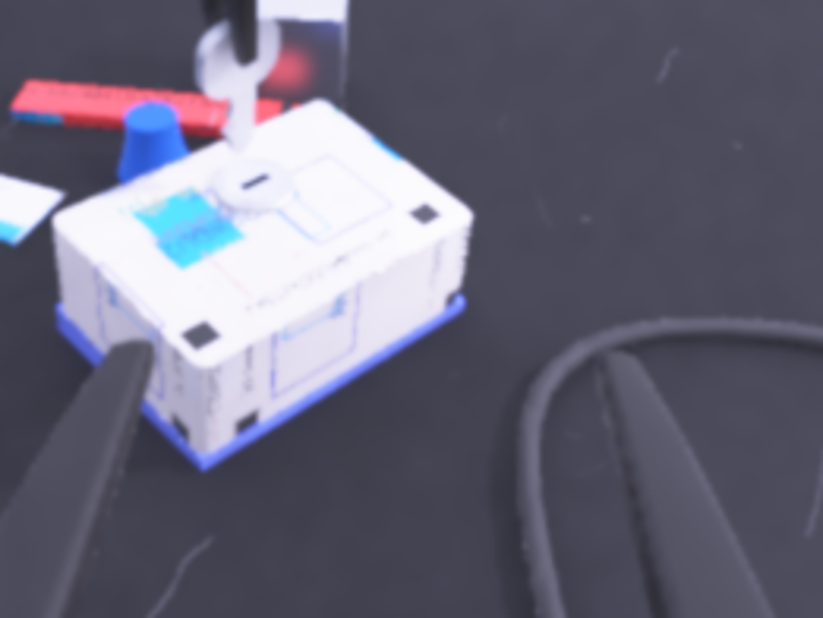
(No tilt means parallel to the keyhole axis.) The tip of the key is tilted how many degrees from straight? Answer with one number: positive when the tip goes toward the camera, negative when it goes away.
-10°
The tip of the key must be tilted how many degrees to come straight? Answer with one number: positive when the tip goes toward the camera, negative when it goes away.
+10°
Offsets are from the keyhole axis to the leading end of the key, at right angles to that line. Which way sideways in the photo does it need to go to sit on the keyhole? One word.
right
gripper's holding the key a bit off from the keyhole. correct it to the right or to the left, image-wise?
to the right
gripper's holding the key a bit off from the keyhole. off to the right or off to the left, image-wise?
to the left
